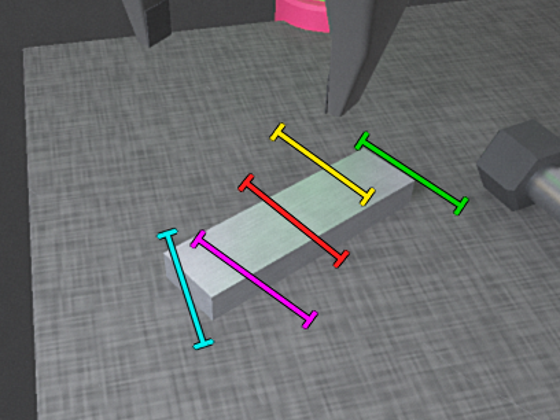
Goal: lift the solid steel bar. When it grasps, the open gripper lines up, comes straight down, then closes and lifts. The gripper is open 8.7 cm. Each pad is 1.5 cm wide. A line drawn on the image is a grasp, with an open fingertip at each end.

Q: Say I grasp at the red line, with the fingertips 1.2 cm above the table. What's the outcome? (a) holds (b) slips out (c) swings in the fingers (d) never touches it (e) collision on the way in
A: a
